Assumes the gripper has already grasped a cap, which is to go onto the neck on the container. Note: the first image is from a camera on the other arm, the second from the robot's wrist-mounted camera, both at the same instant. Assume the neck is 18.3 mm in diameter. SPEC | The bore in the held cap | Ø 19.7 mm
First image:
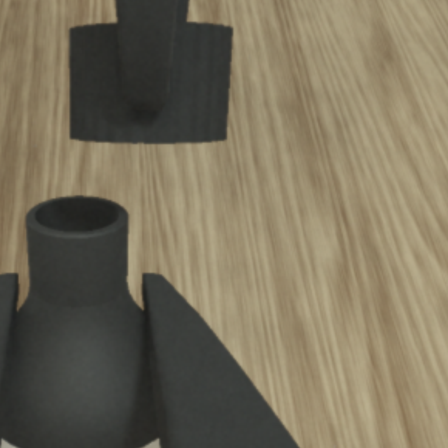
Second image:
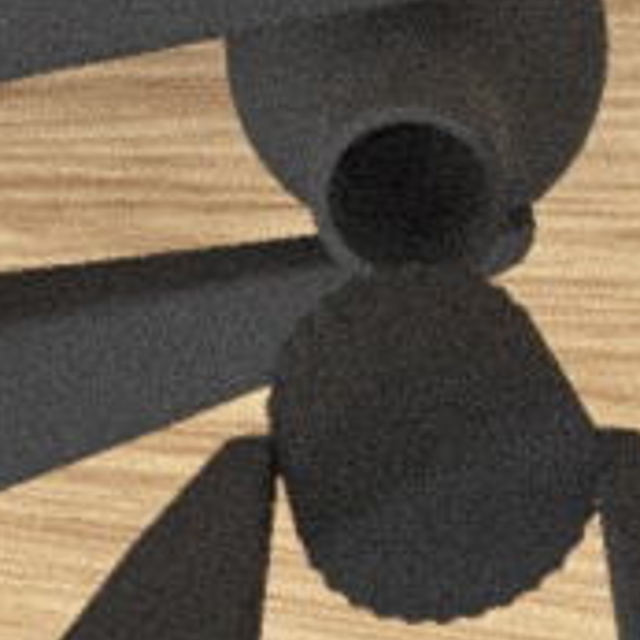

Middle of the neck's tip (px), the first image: x=77, y=214
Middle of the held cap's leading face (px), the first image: x=147, y=138
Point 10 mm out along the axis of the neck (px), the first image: x=75, y=159
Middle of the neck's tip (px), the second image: x=408, y=200
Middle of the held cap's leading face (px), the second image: x=408, y=395
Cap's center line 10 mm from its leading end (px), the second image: x=433, y=453
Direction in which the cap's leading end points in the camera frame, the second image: [-0.22, -0.54, 0.81]
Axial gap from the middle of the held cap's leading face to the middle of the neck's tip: 0.014 m
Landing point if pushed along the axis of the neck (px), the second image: x=412, y=317
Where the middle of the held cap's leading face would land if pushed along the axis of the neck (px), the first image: x=144, y=218
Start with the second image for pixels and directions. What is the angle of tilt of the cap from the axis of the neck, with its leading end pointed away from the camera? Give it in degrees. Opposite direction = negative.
2.5
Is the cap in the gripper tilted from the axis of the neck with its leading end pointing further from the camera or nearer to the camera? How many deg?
2.5 deg further
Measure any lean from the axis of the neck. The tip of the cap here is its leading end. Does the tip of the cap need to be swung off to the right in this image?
Yes.
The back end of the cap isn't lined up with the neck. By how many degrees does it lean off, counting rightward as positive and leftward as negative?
+13.3°
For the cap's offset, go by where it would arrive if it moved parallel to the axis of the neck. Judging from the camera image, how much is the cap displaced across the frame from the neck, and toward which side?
1 mm toward the right
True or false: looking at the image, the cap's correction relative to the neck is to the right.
False
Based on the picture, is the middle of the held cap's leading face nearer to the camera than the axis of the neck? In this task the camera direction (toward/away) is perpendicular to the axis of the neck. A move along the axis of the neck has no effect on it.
No
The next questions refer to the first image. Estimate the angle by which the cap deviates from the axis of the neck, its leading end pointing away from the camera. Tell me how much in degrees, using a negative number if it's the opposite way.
-13.5
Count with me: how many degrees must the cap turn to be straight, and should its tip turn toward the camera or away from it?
13.5 degrees, away from the camera.
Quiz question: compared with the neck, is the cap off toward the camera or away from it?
Toward it
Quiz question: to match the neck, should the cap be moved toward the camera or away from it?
Away from it
